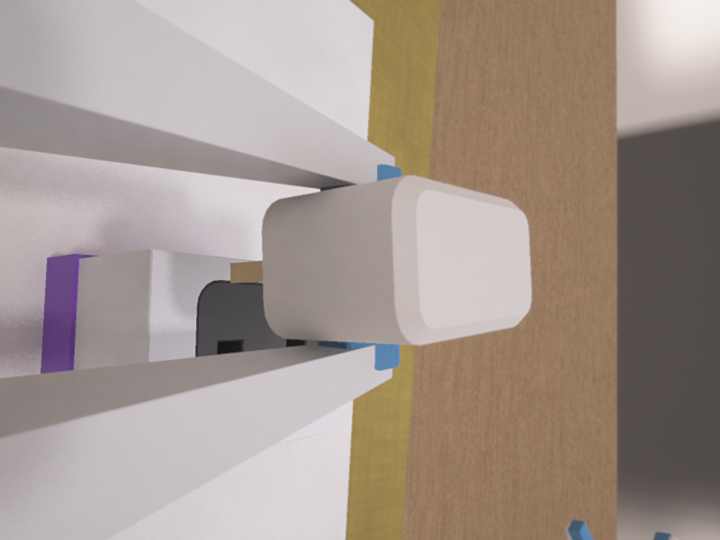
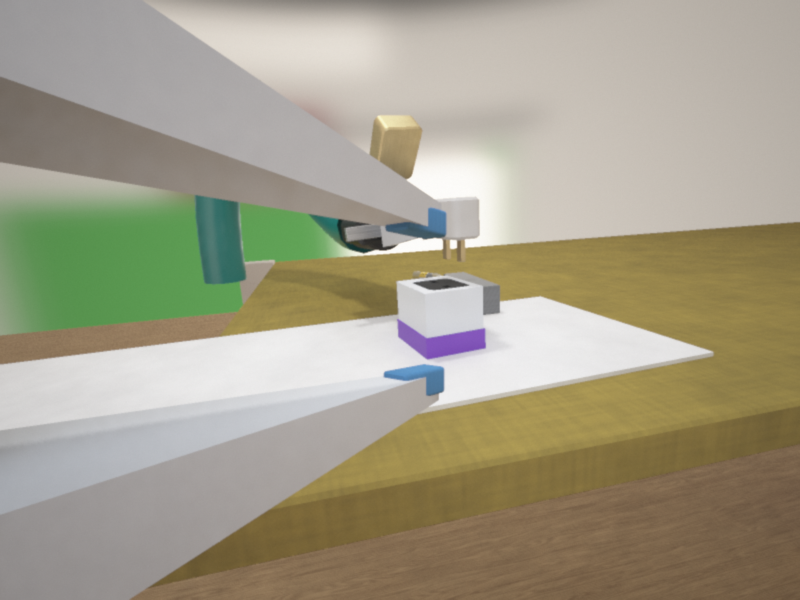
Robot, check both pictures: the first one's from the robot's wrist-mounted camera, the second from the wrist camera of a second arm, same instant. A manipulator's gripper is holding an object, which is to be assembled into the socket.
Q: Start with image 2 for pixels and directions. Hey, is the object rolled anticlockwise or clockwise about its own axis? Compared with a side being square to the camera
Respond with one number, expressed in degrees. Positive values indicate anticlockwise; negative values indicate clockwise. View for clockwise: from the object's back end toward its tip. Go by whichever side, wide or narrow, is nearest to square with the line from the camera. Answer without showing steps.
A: 31
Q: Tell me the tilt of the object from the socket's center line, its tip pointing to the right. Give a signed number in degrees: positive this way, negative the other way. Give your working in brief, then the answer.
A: Tip at (453, 260)
30 mm back along its center line: (452, 222)
If it were straight, that would be at (452, 222)
The difference has a component of 0.2 px to the left
At about 1.29 px/mm, that's 0.2 / 1.29 = 0.2 mm
Its back end leans asin(0.2 / 30) = 0° that way
So: 0
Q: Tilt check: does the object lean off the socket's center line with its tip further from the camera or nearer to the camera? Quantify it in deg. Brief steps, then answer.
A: If it were straight, the object would be seen about 83° from end-on
It's seen about 82° from end-on
Its back end leans 83 - 82 = 1° nearer to the camera, so its tip points further from the camera
So: 1° further
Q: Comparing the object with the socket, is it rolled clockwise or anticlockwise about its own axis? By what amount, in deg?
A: 4° anticlockwise
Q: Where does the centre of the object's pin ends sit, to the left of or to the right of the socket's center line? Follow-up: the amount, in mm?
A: 11.4 mm right
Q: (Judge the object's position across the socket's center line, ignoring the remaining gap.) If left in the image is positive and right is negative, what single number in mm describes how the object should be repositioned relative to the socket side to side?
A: +11.4 mm
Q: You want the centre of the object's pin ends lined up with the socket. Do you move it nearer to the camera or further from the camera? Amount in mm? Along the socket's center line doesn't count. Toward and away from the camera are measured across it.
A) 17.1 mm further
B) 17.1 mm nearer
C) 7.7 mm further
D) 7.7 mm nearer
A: B
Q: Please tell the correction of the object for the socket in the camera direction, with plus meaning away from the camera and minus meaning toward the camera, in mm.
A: -17.1 mm
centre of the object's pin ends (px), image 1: (280, 273)
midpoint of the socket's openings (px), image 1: (265, 349)
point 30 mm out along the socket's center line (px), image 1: (359, 355)
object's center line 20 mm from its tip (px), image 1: (350, 268)
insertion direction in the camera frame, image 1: [-0.78, 0.05, 0.62]
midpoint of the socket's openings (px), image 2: (440, 283)
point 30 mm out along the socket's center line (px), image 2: (438, 244)
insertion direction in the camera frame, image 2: [0.05, 0.97, 0.23]
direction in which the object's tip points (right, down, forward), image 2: [0.06, 0.97, 0.23]
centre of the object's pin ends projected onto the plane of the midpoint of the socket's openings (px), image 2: (454, 279)
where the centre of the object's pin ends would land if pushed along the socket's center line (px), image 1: (234, 276)
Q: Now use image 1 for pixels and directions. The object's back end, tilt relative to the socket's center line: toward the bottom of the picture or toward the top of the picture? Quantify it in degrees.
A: 0°
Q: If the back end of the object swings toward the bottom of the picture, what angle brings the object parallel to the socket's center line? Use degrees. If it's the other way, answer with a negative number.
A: 0
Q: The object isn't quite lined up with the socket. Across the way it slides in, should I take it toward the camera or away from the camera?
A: away
